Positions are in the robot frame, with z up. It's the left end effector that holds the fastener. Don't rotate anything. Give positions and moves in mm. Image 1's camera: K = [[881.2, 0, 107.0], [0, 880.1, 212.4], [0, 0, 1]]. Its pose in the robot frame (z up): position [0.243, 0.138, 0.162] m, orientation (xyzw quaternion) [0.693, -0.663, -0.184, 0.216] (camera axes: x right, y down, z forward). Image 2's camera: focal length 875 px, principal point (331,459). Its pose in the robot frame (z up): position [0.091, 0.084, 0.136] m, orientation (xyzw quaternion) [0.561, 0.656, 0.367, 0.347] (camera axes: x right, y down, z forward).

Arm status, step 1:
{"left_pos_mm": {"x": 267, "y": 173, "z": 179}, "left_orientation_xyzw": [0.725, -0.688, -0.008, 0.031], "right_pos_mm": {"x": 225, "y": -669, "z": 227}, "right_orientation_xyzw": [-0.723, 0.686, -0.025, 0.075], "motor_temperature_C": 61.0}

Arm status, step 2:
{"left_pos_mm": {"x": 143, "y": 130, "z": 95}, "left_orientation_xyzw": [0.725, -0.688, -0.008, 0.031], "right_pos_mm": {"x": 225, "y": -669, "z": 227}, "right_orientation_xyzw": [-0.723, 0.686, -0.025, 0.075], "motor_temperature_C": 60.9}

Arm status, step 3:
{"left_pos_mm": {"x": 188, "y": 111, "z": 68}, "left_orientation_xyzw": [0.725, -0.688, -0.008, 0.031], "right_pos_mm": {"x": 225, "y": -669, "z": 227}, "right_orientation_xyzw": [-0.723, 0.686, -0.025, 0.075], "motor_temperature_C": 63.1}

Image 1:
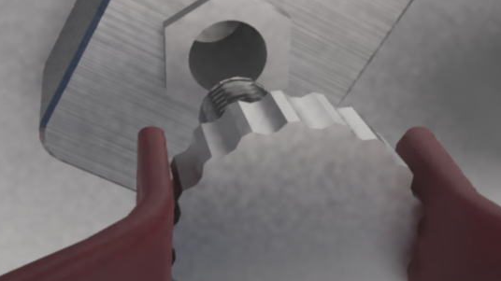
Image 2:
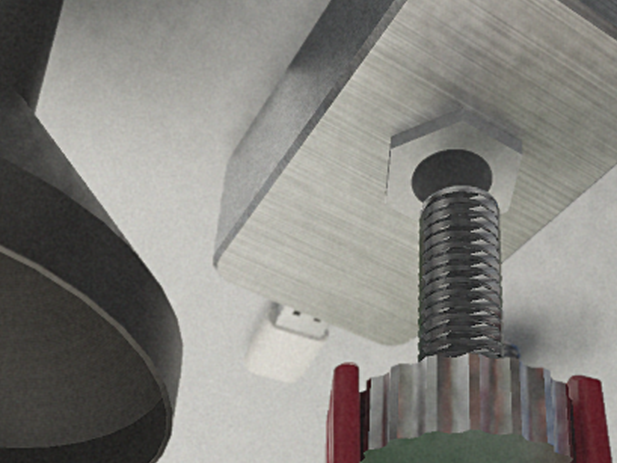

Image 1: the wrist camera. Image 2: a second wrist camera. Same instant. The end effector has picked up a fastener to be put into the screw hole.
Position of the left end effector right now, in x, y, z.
{"x": 188, "y": 111, "z": 68}
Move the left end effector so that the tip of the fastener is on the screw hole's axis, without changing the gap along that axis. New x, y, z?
{"x": 193, "y": 111, "z": 68}
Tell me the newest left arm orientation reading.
[0.725, -0.688, -0.008, 0.031]
